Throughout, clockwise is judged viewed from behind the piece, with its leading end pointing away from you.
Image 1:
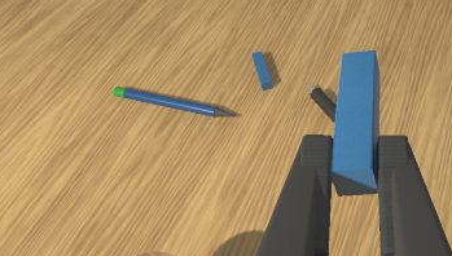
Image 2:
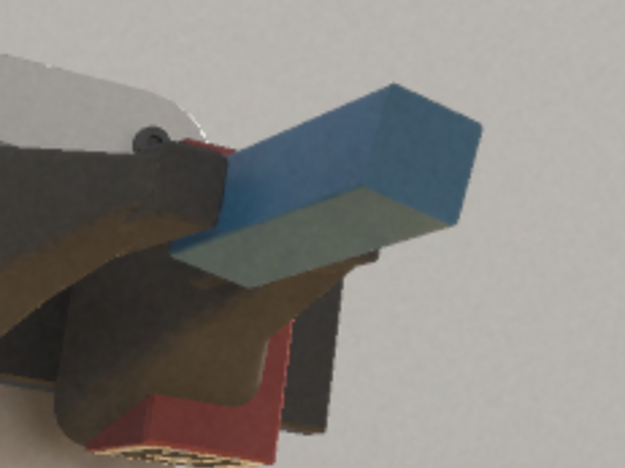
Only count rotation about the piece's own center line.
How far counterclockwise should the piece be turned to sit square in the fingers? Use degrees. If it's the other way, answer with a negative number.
-10
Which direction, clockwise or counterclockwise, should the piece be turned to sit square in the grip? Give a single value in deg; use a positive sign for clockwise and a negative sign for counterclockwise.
10
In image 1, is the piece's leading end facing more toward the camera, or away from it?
away
